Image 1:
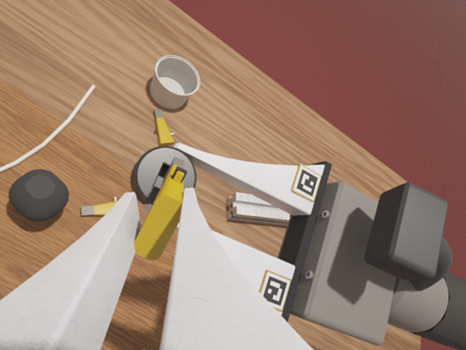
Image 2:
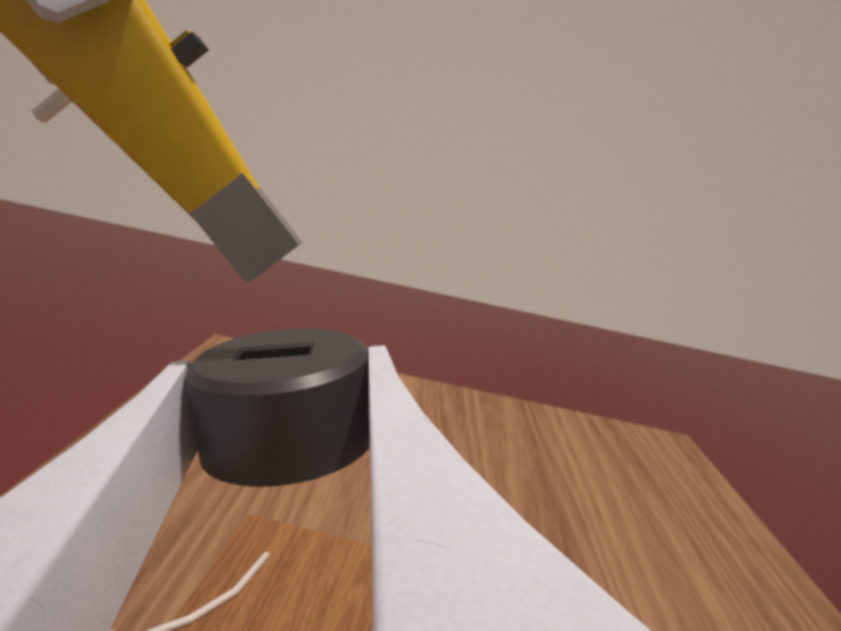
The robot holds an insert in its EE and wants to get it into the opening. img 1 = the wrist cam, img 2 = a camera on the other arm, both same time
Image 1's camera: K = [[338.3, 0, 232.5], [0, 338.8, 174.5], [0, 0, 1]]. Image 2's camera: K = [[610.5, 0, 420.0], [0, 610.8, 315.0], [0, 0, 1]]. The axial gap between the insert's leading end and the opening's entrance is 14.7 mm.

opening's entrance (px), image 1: (164, 177)
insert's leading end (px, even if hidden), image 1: (174, 168)
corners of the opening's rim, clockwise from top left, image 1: (163, 163), (175, 168), (165, 190), (154, 185)
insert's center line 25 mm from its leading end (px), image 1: (168, 191)
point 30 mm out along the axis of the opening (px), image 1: (181, 166)
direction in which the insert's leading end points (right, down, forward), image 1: [-0.07, -0.34, 0.94]
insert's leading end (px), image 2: (275, 262)
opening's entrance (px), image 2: (274, 350)
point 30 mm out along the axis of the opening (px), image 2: (251, 163)
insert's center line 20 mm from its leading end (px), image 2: (191, 157)
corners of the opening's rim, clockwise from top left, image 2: (242, 347), (311, 342), (307, 354), (235, 359)
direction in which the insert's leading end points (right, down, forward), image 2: [0.59, 0.78, 0.18]
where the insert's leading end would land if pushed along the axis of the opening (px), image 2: (285, 350)
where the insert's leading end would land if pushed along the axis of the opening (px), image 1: (167, 173)
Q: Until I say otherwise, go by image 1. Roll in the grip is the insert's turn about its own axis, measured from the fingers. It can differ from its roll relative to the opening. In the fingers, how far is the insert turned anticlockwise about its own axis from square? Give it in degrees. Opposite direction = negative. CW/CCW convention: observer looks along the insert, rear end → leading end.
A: -32
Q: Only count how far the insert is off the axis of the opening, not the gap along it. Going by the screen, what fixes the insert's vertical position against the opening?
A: Bring it lower
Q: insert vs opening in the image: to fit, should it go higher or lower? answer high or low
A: low
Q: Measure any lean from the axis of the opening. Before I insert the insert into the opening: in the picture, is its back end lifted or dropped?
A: Dropped
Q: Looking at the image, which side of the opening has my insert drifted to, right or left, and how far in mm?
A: Right, 1.0 mm
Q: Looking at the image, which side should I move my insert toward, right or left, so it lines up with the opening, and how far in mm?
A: Left, 1.0 mm
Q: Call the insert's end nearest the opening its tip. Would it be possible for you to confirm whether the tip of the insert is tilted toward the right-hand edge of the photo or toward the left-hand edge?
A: It is tilted toward the right-hand edge.
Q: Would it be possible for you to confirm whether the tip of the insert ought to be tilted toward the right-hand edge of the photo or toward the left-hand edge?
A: It ought to be tilted toward the left-hand edge.
